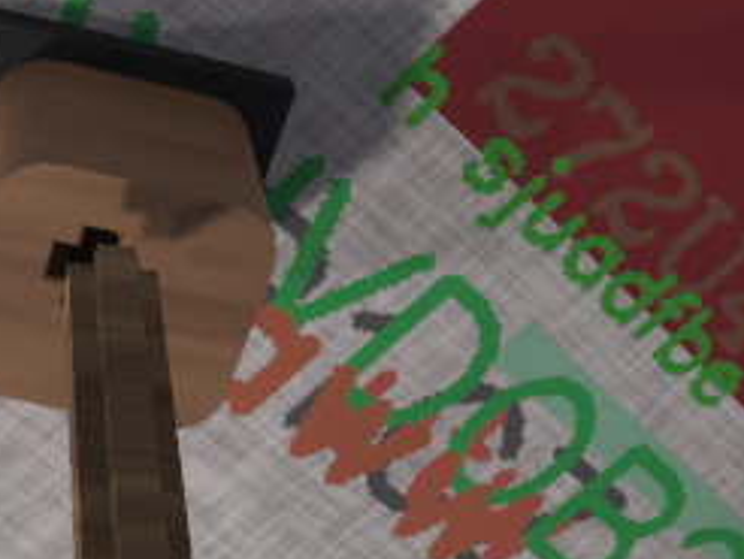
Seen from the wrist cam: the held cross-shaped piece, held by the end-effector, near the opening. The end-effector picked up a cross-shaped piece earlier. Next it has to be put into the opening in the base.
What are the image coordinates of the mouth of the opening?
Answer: (94, 268)

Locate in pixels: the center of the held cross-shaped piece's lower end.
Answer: (109, 279)

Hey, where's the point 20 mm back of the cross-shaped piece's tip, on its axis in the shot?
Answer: (119, 395)

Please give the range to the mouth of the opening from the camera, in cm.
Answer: 18.7 cm

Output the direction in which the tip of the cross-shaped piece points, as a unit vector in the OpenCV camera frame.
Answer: [-0.03, -0.60, 0.80]

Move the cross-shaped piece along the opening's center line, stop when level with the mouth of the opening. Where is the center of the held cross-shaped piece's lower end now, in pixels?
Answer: (106, 240)

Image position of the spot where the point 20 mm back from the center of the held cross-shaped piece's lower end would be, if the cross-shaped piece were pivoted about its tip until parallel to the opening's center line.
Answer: (117, 386)

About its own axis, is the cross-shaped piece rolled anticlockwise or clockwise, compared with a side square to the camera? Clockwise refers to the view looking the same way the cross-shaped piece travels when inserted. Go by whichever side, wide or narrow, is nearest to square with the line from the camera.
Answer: clockwise

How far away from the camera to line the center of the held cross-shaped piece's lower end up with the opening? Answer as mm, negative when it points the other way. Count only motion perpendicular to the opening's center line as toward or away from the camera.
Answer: 3

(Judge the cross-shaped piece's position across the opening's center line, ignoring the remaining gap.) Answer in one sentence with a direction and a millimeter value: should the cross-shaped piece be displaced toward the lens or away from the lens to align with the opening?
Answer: It should be displaced 3 mm away from the lens.

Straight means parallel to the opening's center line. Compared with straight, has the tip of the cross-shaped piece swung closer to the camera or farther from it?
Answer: closer

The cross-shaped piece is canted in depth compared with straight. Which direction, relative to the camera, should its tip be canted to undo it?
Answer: Away from the camera
